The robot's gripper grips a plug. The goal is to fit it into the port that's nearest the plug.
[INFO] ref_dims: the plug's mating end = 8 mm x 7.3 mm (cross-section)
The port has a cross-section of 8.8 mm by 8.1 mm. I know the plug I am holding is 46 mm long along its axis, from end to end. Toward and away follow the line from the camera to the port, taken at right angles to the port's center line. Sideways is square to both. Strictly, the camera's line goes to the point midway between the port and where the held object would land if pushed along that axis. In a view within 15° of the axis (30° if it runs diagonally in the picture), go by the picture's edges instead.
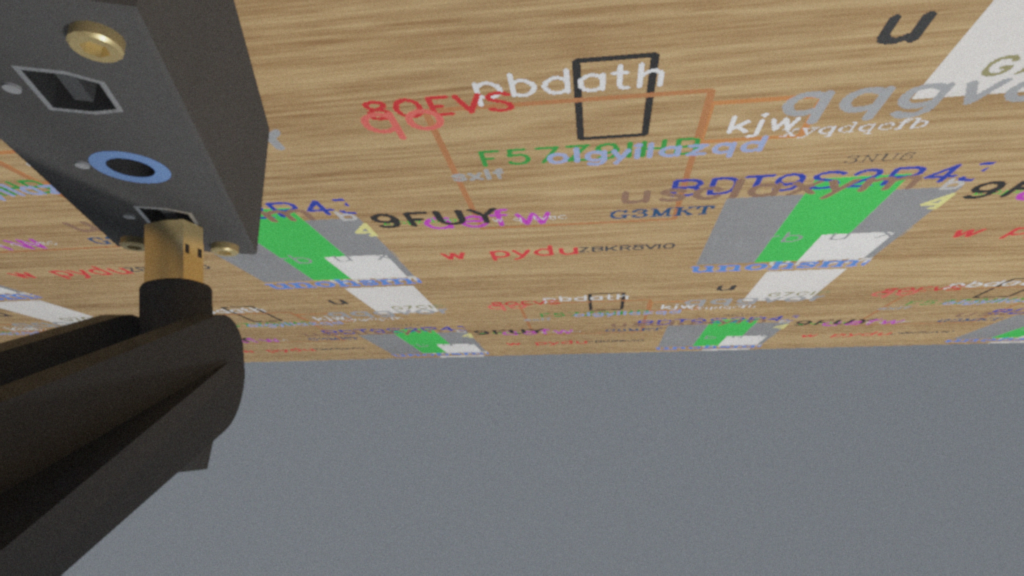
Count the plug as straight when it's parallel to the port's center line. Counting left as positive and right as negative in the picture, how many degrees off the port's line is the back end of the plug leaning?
-7°
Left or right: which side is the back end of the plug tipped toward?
Right
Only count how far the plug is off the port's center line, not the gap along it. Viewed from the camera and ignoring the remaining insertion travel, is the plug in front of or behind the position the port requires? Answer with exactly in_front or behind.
behind
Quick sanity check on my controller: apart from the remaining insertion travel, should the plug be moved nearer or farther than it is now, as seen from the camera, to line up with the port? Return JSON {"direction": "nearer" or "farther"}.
{"direction": "nearer"}
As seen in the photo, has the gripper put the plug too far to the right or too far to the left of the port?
It has put it too far to the right.
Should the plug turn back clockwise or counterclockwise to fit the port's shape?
clockwise
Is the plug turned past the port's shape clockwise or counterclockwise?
counterclockwise
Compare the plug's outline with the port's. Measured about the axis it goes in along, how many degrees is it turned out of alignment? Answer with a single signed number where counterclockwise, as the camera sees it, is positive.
+25 degrees
